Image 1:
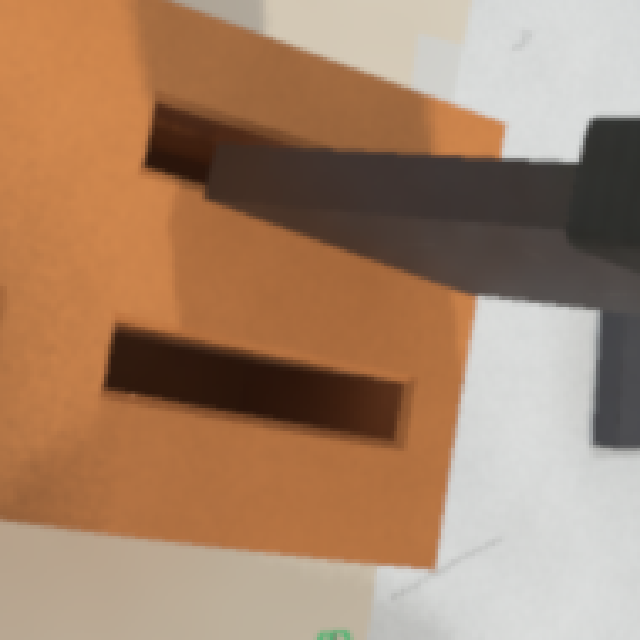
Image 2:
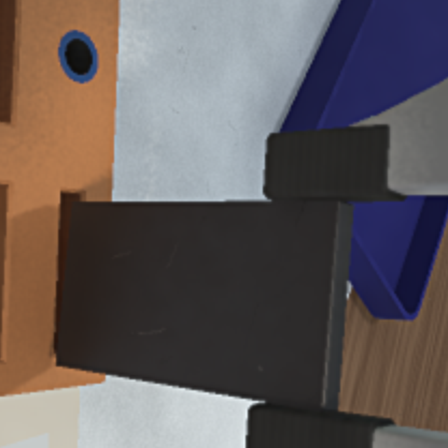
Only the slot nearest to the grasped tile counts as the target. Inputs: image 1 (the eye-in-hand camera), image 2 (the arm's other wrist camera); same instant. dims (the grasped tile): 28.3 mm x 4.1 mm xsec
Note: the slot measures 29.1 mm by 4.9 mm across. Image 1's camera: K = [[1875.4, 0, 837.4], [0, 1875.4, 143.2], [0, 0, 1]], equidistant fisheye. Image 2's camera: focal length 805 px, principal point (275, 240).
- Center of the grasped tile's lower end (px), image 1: (349, 224)
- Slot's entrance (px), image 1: (304, 180)
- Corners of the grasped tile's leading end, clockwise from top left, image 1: (215, 142), (479, 246), (467, 295), (201, 199)
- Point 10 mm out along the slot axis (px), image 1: (391, 182)
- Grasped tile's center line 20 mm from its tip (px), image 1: (543, 242)
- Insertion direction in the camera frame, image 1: [-0.83, -0.01, 0.56]
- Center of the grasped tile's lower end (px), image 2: (72, 283)
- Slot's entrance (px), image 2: (69, 272)
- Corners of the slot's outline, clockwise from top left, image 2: (62, 191), (83, 193), (76, 352), (55, 354)
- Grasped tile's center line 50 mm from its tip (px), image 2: (314, 304)
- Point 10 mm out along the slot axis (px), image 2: (109, 274)
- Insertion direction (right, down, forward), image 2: [-0.83, -0.01, 0.56]
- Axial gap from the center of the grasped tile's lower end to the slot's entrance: 4.0 mm
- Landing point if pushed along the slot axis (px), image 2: (56, 283)
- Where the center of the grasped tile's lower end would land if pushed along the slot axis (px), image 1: (315, 222)

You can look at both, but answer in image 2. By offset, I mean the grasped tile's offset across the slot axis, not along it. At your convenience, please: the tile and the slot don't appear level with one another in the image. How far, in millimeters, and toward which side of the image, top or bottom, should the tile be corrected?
Toward the top, 2.0 mm

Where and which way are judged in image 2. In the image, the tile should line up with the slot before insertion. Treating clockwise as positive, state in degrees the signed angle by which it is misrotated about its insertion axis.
+4°

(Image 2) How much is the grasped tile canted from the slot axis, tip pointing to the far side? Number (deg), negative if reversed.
1

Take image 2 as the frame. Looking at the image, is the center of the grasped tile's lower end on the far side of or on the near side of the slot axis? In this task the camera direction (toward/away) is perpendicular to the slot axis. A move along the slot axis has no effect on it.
Near side

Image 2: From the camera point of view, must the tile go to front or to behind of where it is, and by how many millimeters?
To behind, 2.9 mm

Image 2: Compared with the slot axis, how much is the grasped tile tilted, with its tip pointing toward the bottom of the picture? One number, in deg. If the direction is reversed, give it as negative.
-1
